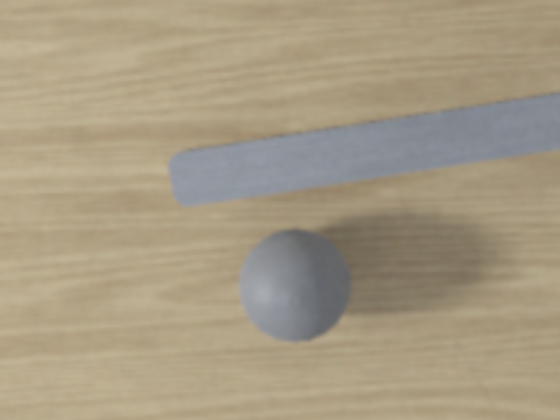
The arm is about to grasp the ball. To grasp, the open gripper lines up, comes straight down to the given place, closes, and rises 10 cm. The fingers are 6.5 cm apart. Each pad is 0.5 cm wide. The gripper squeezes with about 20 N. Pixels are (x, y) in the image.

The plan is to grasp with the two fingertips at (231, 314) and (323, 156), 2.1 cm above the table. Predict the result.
It slips out as the fingers close.
